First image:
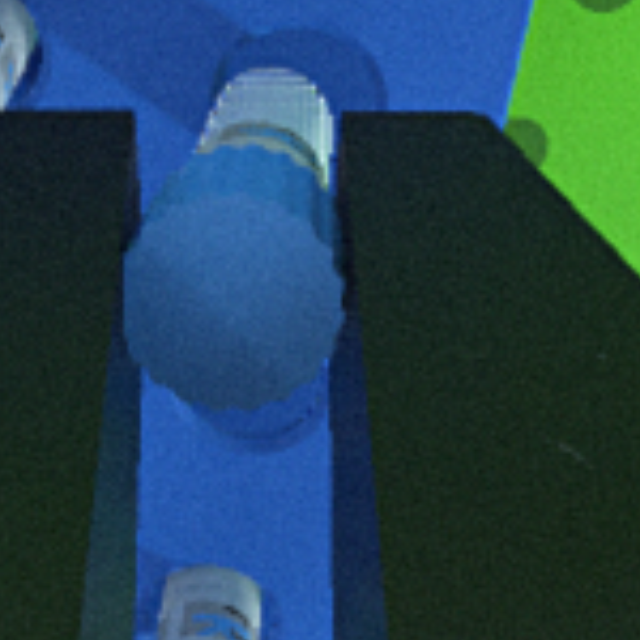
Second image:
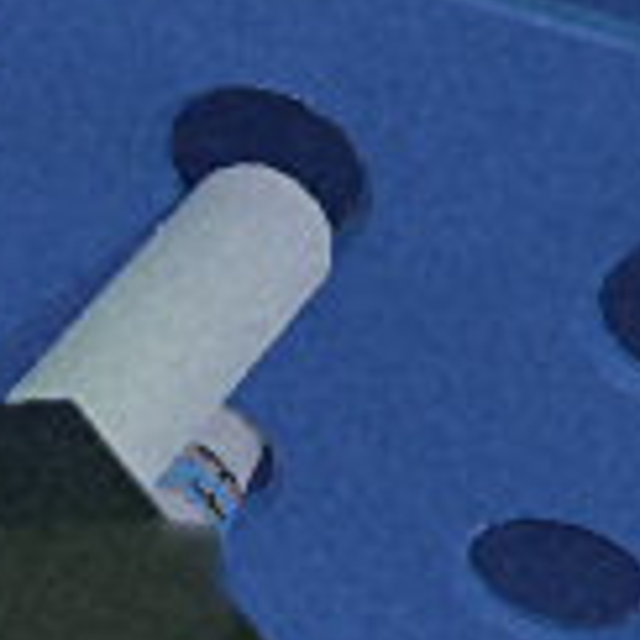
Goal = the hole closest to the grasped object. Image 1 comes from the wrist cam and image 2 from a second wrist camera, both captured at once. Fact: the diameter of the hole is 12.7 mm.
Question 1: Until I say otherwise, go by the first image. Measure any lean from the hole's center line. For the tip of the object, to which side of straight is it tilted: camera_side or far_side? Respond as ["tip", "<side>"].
["tip", "far_side"]
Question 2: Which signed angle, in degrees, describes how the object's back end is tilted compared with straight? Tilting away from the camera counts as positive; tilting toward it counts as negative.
-12.2°
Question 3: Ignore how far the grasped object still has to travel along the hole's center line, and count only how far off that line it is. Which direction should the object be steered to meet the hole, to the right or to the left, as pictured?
It should be steered to the right.
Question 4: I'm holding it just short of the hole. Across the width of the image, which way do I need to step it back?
To the right.
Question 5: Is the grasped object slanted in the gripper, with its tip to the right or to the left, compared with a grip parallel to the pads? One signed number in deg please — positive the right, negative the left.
+3.6
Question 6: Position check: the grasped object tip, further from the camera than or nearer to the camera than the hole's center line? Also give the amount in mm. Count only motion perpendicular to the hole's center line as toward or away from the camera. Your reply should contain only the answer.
2 mm further
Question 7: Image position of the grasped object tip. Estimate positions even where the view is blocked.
x=271, y=124
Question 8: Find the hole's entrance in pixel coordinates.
x=297, y=104
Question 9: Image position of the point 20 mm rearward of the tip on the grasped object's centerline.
x=258, y=178
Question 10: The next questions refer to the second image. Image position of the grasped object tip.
x=268, y=224
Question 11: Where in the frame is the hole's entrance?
x=255, y=182
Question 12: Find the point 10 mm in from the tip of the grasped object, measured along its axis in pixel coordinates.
x=182, y=323
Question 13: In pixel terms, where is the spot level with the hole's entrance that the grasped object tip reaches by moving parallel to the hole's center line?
x=274, y=212
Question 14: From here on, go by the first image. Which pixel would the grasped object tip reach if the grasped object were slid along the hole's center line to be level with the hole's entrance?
x=271, y=119
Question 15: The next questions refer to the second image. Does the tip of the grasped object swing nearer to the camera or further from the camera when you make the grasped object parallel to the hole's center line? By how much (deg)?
3.5° further
